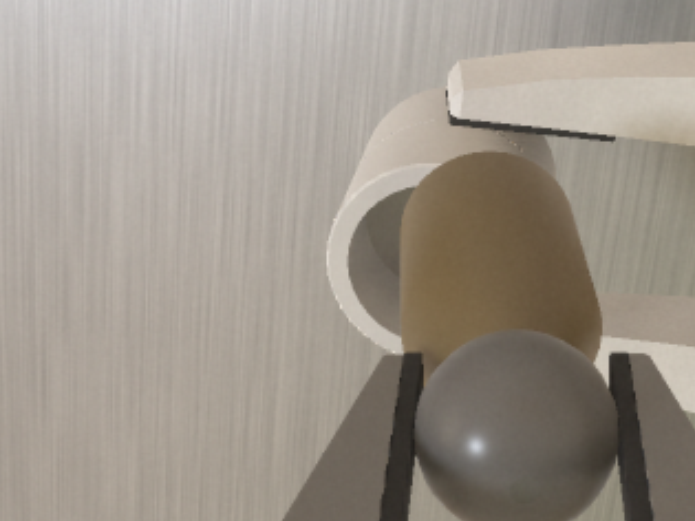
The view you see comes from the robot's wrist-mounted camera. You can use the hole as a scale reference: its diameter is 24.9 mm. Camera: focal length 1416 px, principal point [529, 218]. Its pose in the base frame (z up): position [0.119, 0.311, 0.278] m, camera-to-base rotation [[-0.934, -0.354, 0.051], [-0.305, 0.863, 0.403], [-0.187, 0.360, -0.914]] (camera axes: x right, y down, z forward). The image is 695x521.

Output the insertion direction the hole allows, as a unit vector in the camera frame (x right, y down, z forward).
[0.05, -0.41, 0.91]
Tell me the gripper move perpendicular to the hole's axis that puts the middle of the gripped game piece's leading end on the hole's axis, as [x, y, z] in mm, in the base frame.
[4.5, 11.8, 0.6]
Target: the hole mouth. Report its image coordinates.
[436, 267]
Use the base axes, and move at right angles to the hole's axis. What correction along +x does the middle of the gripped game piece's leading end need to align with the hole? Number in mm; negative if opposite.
4.5
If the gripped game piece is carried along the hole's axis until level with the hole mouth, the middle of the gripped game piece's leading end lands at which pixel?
[492, 203]
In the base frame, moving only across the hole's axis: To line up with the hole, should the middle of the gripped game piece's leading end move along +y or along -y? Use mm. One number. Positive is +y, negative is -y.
11.8
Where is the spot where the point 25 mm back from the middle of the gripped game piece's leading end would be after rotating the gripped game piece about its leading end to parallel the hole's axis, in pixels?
[470, 322]
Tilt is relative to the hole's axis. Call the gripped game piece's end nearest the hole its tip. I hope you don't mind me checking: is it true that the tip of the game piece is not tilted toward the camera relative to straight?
Yes
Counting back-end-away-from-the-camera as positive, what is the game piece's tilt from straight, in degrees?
-2 degrees
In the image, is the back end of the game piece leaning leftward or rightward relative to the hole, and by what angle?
Rightward, 8°
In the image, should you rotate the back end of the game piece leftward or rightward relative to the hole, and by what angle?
Leftward, 8°
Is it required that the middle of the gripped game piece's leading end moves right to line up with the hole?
no
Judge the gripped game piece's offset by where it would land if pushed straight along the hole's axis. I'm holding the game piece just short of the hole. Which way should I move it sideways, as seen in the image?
Left.
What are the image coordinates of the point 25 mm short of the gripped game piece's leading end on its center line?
[500, 320]
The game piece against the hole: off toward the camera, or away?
toward the camera
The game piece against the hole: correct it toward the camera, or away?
away
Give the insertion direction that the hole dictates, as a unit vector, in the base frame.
[0.14, 0.00, -0.99]
